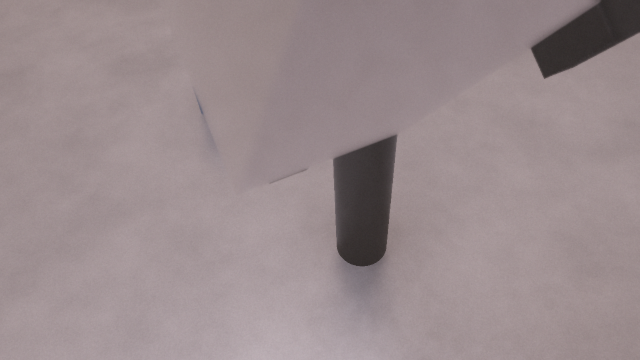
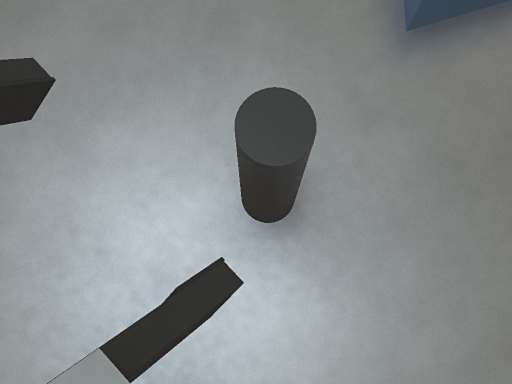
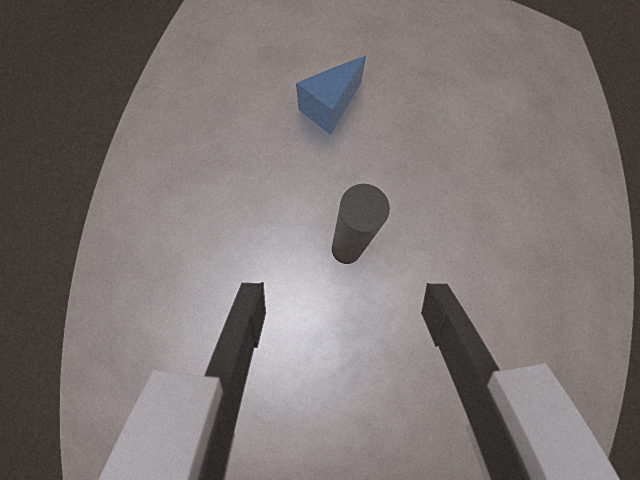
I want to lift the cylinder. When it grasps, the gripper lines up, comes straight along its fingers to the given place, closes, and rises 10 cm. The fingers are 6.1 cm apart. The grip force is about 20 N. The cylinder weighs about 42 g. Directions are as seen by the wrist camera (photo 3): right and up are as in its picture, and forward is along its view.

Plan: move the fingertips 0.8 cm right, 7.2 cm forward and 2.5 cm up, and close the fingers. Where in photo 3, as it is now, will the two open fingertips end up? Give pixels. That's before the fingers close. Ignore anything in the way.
(297, 235) and (399, 236)

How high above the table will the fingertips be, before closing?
6.2 cm

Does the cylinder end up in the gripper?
Yes

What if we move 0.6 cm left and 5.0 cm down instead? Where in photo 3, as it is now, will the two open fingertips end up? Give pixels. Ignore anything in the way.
(256, 412) and (402, 412)

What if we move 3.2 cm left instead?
(186, 295) and (341, 300)

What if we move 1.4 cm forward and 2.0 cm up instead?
(270, 244) and (414, 246)

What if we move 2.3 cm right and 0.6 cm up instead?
(327, 281) and (477, 280)

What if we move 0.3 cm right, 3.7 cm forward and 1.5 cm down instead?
(285, 315) and (406, 315)

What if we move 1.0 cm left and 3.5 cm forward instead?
(257, 284) and (382, 286)

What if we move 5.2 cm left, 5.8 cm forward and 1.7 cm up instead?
(193, 249) and (298, 250)
